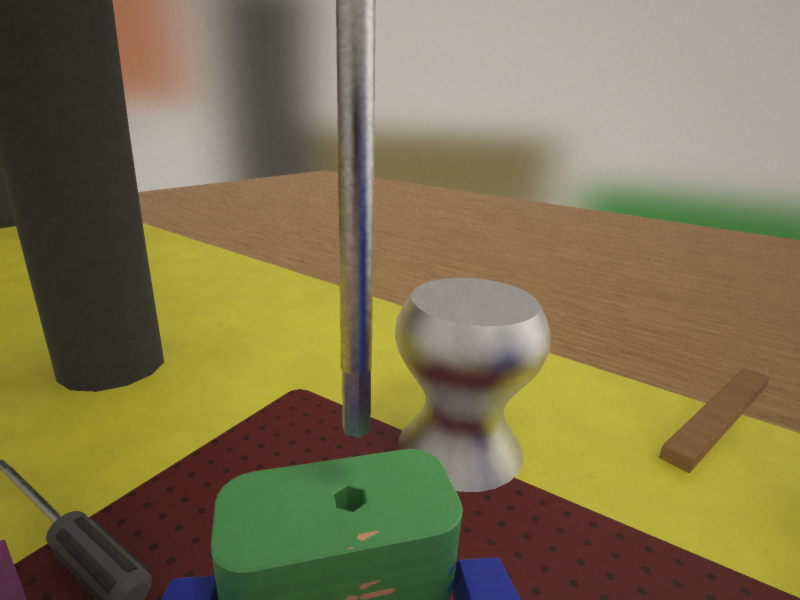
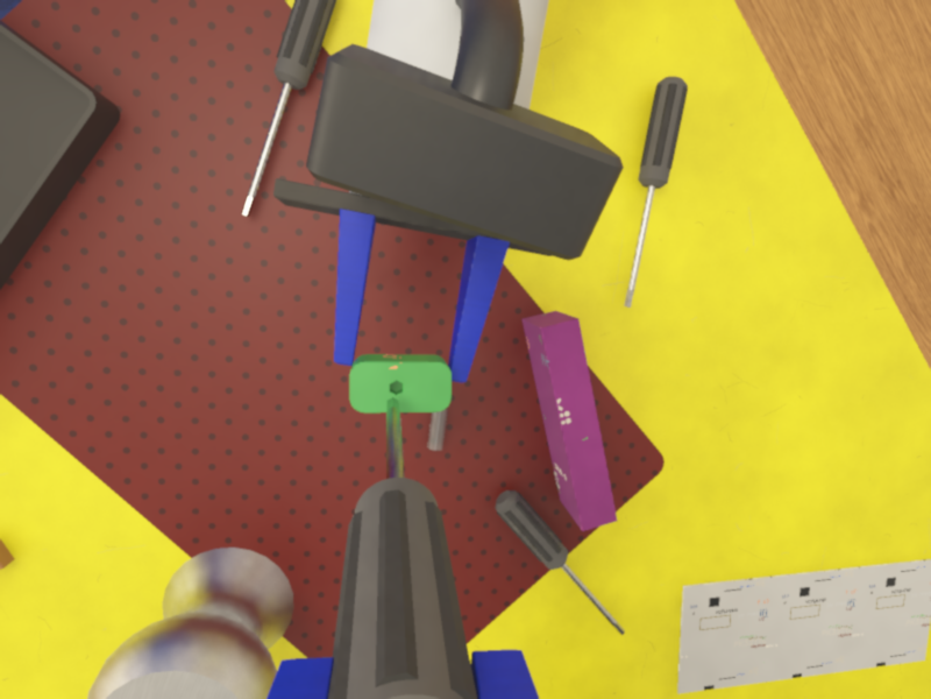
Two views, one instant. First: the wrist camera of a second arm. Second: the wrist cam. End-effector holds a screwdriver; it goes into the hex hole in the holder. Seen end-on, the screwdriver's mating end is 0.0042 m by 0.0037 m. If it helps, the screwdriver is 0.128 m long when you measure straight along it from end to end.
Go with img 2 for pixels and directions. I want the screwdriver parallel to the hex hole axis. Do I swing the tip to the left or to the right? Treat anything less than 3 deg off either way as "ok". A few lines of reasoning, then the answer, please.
Tip at (392, 403)
50 mm back along its center line: (395, 468)
If it were straight, that would be at (396, 455)
The difference has a component of 1.2 px to the left
At about 4.31 px/mm, that's 1.2 / 4.31 = 0.3 mm
Its back end leans asin(0.3 / 50) = 0° that way
Answer: ok
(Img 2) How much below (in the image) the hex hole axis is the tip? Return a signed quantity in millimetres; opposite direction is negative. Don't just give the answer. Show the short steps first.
Tip at (392, 403), hex hole at (396, 388)
Gap along the axis ≈ 9.4 mm
Pushed straight in, it lands at (392, 396)
Its miss has a component of 8.4 px toward the bottom of the picture
Scale that way ≈ 2.91 px/mm
Offset = 8.4 / 2.91 = 2.9 mm
Answer: +2.9
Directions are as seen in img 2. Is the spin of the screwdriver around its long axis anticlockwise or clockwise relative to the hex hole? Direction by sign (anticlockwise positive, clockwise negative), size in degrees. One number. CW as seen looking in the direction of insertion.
0
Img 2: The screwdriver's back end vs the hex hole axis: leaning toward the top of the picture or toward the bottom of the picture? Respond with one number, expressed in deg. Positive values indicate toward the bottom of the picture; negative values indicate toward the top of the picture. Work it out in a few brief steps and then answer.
Tip at (392, 403)
50 mm back along its center line: (395, 468)
If it were straight, that would be at (396, 455)
The difference has a component of 13.5 px toward the bottom of the picture
At about 4.1 px/mm, that's 13.5 / 4.1 = 3.3 mm
Its back end leans asin(3.3 / 50) = 4° that way, so its tip points toward the top of the picture
Answer: +4
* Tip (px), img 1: (356, 430)
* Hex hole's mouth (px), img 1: (350, 497)
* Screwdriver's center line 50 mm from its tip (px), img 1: (355, 36)
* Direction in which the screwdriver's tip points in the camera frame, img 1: [-0.03, 0.94, 0.33]
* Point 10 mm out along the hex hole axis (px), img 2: (397, 394)
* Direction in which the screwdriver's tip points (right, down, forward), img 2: [-0.14, -0.21, 0.97]
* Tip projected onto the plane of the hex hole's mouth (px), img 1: (356, 481)
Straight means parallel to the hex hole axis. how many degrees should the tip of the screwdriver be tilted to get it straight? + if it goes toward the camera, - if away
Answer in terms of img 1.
-4°
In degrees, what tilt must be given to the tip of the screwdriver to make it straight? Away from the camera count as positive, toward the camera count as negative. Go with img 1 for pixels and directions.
+4°
